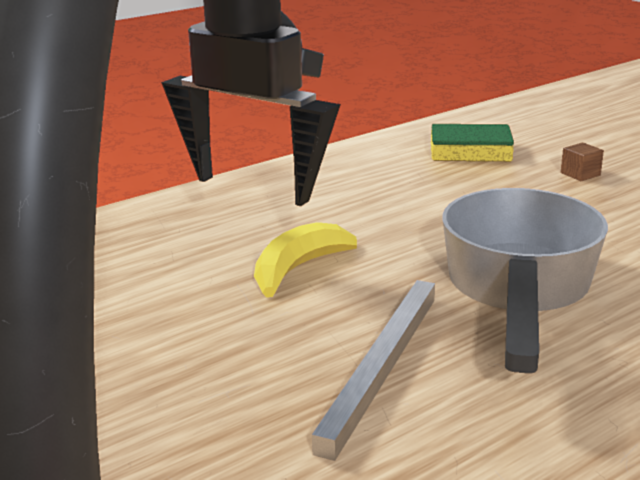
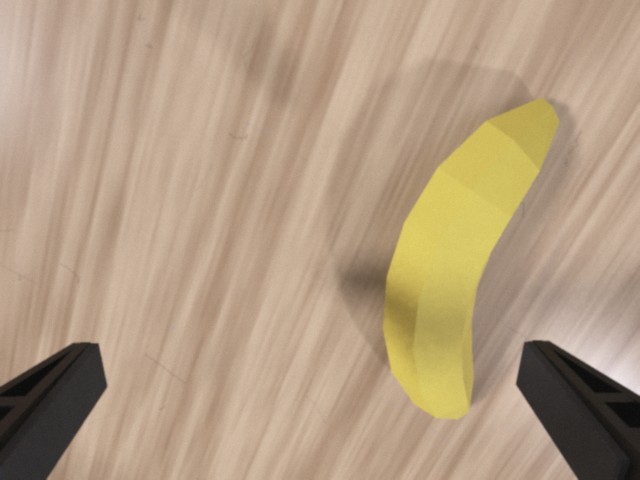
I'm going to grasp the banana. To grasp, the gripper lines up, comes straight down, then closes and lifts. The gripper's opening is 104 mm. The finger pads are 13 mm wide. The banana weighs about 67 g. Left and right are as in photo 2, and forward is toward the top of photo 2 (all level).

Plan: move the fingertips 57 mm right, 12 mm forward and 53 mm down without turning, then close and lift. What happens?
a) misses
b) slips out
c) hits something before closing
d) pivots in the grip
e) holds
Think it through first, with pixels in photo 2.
Open fingertips: [327, 242] and [618, 241]
Their height above the table: 10 mm
Way in: clear.
The fingers overlap it by 19 mm from their tips.
Width at the pads: 40 mm
Once gripped, the pads press on it about 10° from head-on.
Weight: about 67 g
Center of mass: [448, 282], 16 mm horizontally from the middle of where it's gripped
The pads can hold that.
Answer: e
